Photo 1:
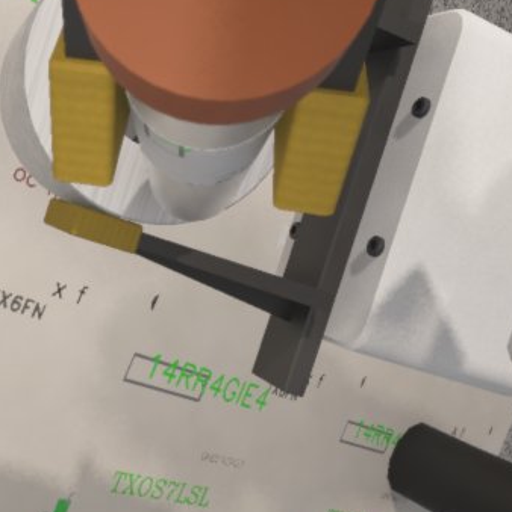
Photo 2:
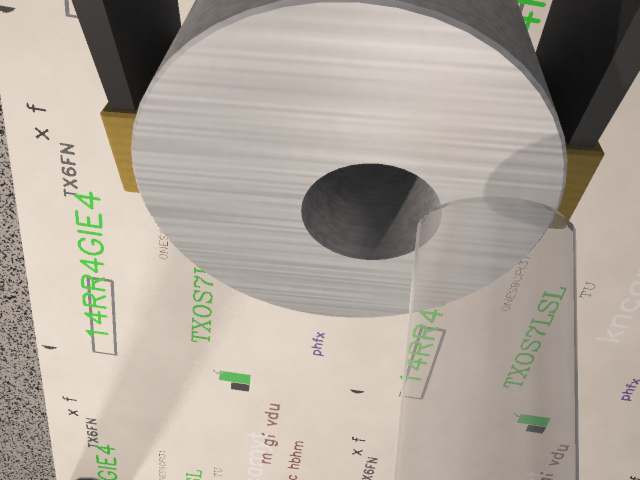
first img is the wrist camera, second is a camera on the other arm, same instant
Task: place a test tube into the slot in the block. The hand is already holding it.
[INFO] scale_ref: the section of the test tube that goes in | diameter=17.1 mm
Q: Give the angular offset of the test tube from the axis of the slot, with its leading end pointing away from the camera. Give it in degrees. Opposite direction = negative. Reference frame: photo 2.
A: -19.6
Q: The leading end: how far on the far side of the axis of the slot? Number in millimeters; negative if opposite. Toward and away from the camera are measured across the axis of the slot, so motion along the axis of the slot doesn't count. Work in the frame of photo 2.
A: -6
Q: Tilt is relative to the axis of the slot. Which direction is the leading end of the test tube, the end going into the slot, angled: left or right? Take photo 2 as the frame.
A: right
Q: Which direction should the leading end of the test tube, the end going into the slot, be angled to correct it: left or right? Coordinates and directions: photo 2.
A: left
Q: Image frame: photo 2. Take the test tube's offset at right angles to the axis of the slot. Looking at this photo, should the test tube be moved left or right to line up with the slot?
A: It should be moved left.
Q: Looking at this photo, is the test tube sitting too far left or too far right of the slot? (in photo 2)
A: It's sitting too far right.
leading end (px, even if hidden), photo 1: (194, 177)
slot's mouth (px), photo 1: (156, 98)
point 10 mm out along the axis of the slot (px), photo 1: (171, 93)
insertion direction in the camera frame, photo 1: [-0.28, -0.10, 0.96]
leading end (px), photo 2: (493, 225)
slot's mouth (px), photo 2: (370, 216)
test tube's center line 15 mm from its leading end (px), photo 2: (487, 357)
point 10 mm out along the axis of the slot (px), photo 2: (368, 273)
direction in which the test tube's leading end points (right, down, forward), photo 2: [0.15, -0.93, 0.33]
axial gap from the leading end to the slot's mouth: 9 mm
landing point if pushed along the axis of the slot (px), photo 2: (484, 173)
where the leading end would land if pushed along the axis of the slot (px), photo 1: (179, 176)
